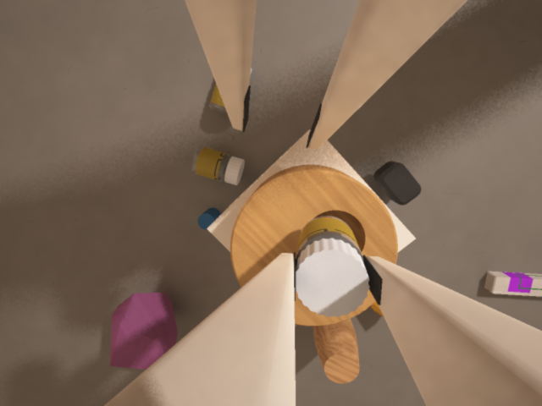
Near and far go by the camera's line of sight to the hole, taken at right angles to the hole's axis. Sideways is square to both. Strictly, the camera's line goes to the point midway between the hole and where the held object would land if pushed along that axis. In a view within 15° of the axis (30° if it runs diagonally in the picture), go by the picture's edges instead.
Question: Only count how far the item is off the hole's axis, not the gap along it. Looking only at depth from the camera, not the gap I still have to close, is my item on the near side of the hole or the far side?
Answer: It's on the near side.

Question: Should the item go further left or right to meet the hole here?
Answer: right

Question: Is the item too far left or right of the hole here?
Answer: left

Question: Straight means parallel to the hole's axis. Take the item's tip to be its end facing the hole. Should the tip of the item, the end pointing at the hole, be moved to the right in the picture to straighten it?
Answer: No
